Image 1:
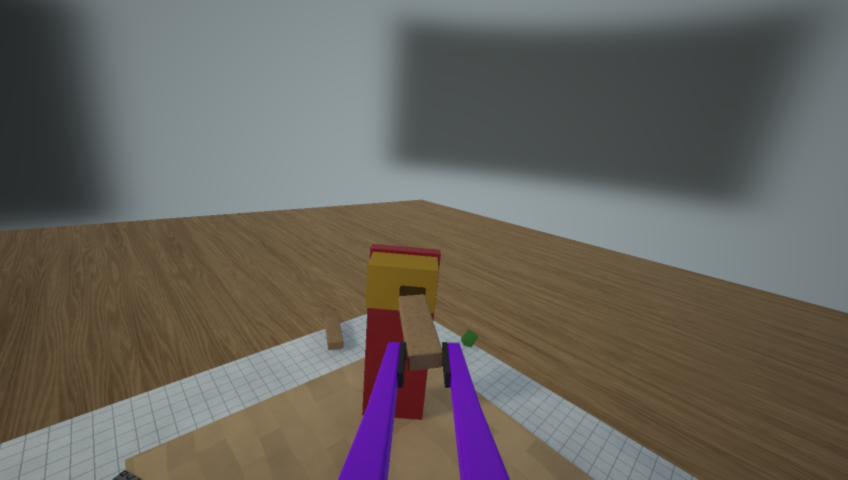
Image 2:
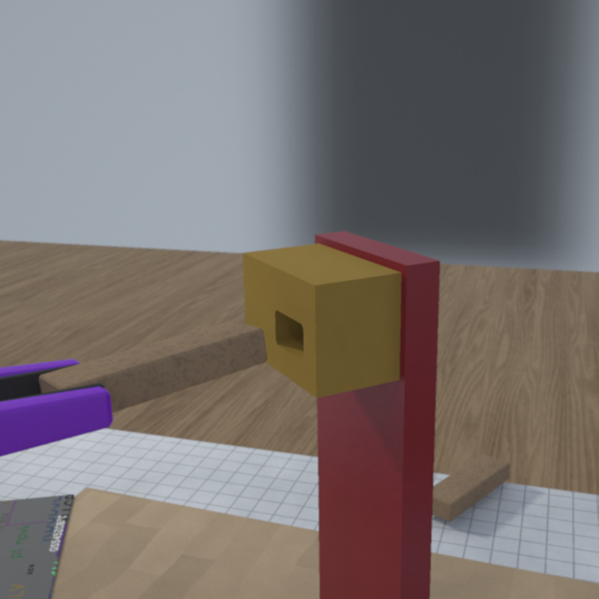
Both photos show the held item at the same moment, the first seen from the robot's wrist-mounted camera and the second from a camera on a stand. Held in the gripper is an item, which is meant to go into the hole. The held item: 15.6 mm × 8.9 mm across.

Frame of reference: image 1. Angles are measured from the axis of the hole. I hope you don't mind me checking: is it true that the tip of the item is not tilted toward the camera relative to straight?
No
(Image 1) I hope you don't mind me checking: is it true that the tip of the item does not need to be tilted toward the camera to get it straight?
Yes
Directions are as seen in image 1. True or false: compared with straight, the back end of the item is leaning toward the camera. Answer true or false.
false
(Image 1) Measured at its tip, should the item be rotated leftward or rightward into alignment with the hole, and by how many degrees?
Rightward, 9°
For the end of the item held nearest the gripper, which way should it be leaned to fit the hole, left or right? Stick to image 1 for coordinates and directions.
left
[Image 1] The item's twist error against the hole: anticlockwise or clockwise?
The twist error is anticlockwise.
